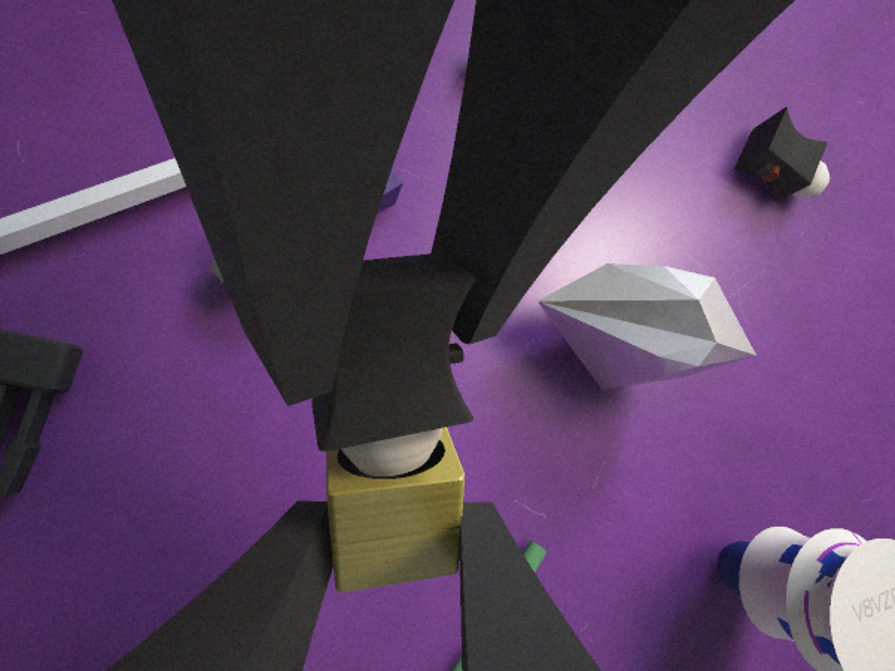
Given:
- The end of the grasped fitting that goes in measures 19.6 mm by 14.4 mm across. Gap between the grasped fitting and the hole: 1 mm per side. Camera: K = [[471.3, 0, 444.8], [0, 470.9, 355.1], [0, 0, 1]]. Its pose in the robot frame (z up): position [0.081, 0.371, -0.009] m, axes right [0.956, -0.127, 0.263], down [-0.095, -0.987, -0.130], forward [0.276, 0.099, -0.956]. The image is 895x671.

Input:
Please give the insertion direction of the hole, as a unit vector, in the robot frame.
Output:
[0.00, -0.84, -0.54]
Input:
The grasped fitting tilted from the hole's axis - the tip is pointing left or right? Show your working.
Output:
Tip at [393, 456]
30 mm back along its center line: [382, 315]
If it were straight, that would be at [391, 314]
The difference has a component of 9.4 px left
At about 5.97 px/mm, that's 9.4 / 5.97 = 1.6 mm
Its tail end leans asin(1.6 / 30) = 3° that way, so its tip points right
So: right
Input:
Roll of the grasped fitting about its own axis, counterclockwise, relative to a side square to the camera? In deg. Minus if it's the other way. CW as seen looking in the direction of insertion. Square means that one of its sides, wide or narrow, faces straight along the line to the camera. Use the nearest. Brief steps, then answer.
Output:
Across its tip, its midline runs from [356, 464] to [429, 449]
Square to the camera, that would run from [356, 460] to [430, 453]
So it's rolled about 10° counterclockwise
So: 10
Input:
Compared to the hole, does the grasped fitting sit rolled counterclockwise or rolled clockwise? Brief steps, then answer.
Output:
Across its tip, its midline runs from [356, 464] to [429, 449]
Matched to the hole, that would run from [356, 462] to [429, 451]
So it's rolled about 6° counterclockwise
So: counterclockwise
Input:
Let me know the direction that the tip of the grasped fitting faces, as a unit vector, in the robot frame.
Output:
[0.05, -0.84, -0.54]
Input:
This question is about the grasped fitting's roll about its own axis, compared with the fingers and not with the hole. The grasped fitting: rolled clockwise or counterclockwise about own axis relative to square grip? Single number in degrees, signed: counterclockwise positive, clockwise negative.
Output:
-21
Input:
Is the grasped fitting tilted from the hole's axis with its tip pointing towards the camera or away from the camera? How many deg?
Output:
away, 1°
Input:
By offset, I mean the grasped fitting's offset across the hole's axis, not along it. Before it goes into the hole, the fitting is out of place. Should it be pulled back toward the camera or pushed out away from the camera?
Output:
Pushed out
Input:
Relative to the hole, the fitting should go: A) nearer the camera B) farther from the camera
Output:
B
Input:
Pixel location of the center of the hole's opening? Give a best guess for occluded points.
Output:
[392, 451]
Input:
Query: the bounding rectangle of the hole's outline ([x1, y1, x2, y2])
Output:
[337, 428, 445, 479]
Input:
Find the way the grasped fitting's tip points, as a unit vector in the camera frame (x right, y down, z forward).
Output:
[0.01, 0.89, 0.45]
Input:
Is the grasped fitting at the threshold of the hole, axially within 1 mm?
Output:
yes
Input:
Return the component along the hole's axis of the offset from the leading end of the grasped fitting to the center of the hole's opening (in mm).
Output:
0.5 mm
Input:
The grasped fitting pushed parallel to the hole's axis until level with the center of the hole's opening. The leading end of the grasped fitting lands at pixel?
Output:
[393, 459]
